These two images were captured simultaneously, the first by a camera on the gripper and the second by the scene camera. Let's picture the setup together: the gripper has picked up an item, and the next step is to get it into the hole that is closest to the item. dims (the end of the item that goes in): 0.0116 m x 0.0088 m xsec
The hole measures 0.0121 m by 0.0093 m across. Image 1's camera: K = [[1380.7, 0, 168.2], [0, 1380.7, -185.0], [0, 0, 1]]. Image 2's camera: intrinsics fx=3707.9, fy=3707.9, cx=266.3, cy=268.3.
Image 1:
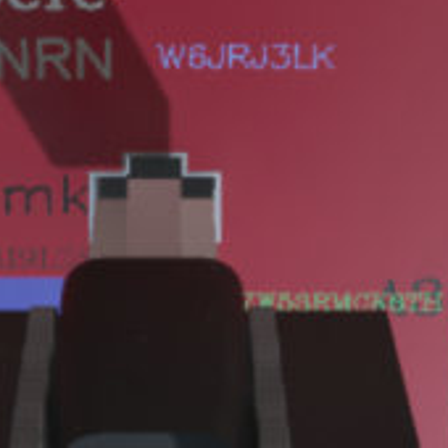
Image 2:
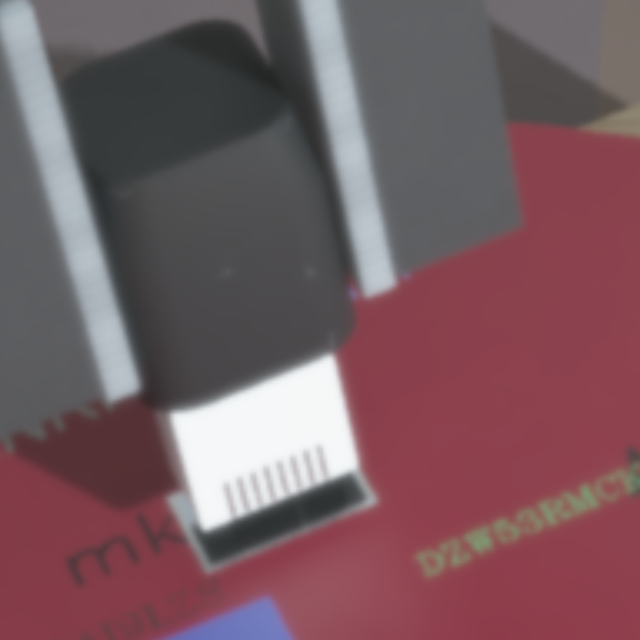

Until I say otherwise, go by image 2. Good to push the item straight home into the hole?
Yes. It's lined up and straight, so push it straight in.
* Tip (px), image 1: (154, 227)
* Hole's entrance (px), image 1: (154, 207)
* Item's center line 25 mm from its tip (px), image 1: (151, 403)
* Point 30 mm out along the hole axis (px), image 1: (151, 416)
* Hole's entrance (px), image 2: (271, 500)
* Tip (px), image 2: (264, 469)
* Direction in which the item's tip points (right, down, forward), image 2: [0.17, 0.70, 0.69]
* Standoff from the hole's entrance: 3.4 mm
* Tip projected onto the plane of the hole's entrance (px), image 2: (272, 501)
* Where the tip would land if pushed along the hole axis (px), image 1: (154, 208)
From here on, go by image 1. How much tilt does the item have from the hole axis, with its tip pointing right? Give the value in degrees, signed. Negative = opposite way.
0
